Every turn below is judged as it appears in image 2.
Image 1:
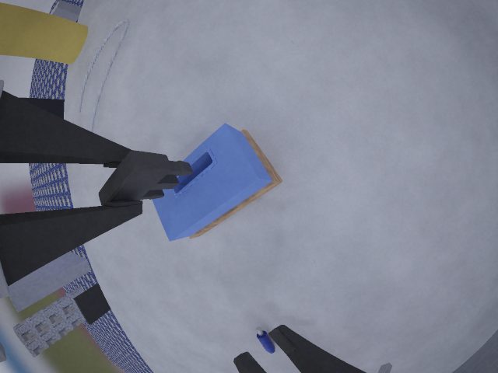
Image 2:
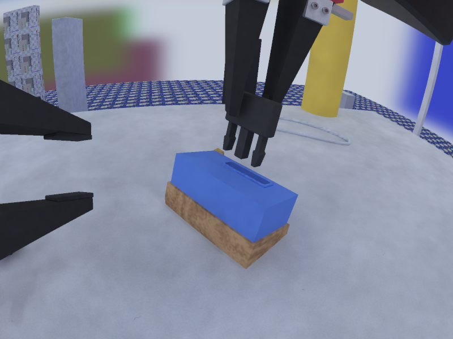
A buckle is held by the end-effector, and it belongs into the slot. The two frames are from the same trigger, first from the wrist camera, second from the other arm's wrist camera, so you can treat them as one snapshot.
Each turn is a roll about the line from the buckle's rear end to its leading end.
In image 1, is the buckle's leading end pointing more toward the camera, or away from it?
Away
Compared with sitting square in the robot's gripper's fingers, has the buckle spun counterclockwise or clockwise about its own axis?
Counterclockwise
